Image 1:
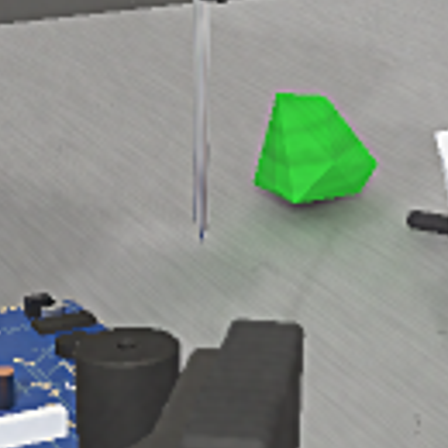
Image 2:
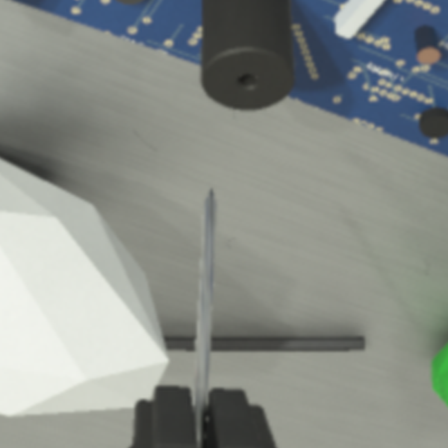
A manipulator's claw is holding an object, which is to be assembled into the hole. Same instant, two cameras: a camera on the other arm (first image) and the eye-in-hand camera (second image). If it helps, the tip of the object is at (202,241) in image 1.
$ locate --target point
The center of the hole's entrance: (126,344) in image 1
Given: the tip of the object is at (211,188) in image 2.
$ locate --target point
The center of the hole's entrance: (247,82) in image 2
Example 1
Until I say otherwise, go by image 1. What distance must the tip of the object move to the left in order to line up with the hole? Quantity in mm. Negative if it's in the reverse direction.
9.8

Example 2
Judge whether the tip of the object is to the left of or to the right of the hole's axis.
Right

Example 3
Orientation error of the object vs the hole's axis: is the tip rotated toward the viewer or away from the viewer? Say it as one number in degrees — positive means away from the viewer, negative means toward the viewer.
0

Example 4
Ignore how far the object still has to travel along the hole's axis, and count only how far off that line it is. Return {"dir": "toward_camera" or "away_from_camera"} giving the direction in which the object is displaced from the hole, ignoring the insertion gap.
{"dir": "away_from_camera"}

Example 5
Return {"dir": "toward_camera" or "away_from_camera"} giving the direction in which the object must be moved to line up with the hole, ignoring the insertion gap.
{"dir": "toward_camera"}
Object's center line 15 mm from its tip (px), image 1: (201,125)
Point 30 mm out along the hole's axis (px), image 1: (117,109)
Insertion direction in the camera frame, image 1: [0.02, 0.98, 0.19]
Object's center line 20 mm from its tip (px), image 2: (205,313)
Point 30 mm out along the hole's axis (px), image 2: (249,266)
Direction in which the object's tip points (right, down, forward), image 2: [0.10, -0.82, 0.57]
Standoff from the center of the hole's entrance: 11.5 mm
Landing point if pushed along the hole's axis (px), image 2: (212,124)
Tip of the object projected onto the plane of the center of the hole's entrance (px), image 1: (205,329)
